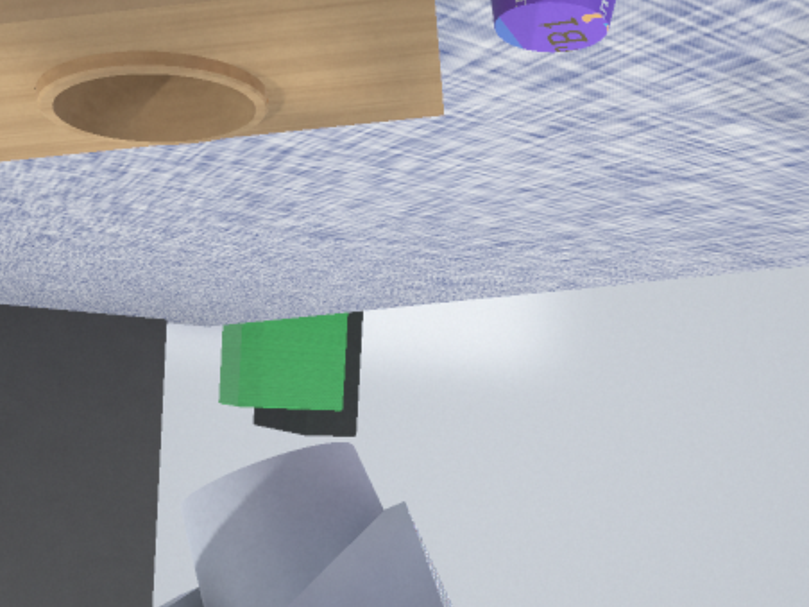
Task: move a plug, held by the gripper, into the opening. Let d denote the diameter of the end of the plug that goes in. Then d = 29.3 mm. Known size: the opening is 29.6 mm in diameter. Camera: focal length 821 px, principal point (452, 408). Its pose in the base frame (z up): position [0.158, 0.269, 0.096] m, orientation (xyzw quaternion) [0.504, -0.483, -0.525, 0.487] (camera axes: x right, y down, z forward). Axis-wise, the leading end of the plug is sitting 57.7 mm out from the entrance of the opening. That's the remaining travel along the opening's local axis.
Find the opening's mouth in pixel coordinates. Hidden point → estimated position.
(158, 111)

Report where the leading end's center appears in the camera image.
(270, 477)

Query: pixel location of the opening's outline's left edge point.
(54, 112)

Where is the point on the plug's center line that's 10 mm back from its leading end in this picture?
(291, 539)

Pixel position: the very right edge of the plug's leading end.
(353, 449)

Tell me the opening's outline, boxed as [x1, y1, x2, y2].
[52, 74, 255, 142]

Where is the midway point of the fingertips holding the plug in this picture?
(317, 595)

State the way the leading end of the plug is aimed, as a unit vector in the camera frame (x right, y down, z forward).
[-0.37, -0.91, 0.19]

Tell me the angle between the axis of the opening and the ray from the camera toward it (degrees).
71

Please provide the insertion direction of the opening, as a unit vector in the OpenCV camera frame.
[-0.10, -0.99, -0.02]

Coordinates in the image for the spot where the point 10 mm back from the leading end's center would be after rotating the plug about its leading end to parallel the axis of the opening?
(276, 543)

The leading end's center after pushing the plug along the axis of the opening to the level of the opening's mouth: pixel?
(230, 95)

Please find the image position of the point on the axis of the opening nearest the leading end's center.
(197, 483)

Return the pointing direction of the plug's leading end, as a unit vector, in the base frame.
[-0.21, 0.43, -0.88]

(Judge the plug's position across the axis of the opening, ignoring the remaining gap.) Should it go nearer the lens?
No

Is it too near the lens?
Yes

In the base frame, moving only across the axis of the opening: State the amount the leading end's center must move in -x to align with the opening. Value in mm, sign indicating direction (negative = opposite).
+3.4

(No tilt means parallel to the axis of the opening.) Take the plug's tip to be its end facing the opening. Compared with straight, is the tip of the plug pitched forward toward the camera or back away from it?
The tip is pitched back away from the camera.

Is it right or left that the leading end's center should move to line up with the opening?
Left

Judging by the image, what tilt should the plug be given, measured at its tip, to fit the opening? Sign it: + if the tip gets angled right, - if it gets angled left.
12°

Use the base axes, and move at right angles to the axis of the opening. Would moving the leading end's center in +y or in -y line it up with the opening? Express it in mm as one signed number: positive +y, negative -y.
+12.1

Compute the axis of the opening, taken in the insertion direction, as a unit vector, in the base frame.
[0.00, 0.16, -0.99]
